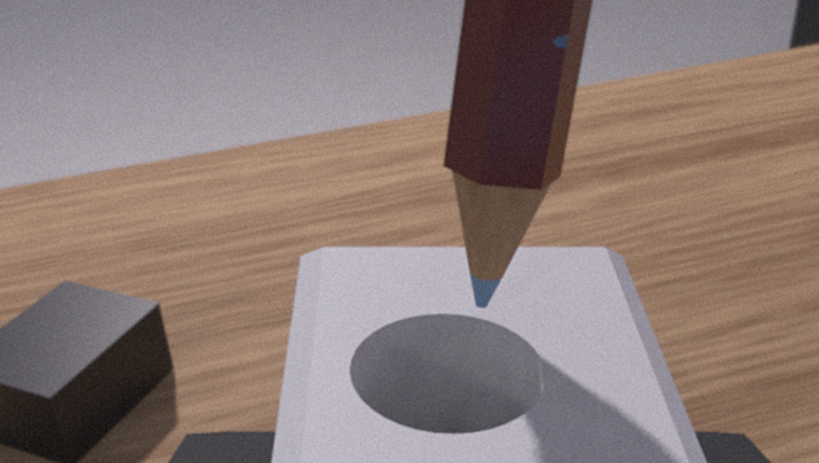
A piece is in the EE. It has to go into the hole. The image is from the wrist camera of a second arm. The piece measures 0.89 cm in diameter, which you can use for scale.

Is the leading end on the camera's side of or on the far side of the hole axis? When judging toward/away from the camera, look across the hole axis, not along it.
Far side
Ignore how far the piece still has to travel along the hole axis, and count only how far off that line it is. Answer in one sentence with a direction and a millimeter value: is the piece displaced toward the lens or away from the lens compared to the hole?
It is displaced 7.2 mm away from the lens.
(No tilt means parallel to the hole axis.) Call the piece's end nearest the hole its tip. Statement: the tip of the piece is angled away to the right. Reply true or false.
false
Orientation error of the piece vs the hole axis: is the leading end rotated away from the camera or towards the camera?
Towards
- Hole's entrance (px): (447, 368)
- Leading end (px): (481, 305)
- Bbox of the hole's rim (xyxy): [350, 314, 545, 433]
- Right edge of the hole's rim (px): (545, 375)
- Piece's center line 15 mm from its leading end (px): (510, 118)
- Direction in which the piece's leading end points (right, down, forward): [-0.10, 0.90, 0.41]
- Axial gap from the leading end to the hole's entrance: 0.9 mm
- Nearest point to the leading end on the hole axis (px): (447, 358)
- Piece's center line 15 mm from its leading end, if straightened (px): (493, 128)
